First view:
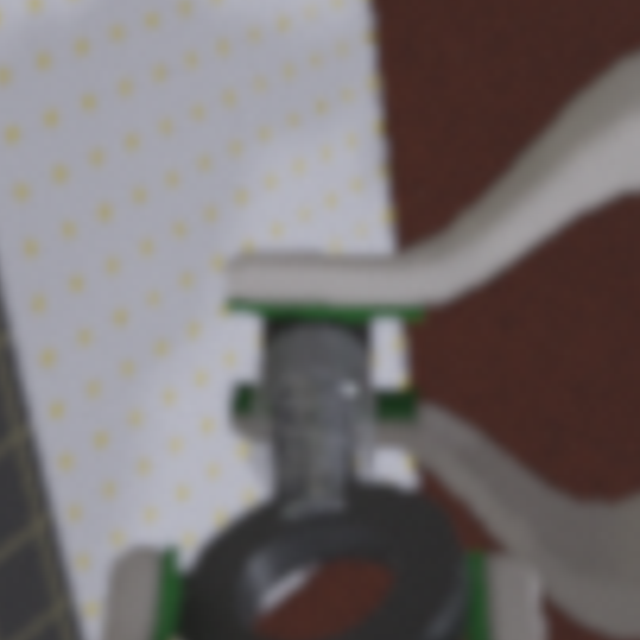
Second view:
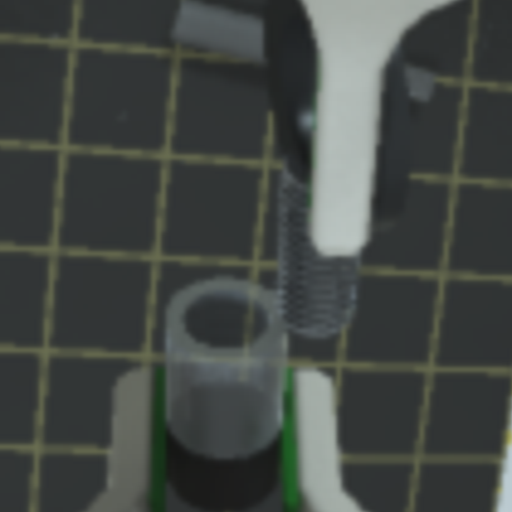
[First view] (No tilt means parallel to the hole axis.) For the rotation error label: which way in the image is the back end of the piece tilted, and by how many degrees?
Right, 3°

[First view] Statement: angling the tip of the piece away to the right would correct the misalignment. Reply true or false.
true

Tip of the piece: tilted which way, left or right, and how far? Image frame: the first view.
3° to the left

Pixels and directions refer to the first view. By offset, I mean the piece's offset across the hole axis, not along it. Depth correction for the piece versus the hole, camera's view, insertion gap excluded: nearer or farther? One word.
farther
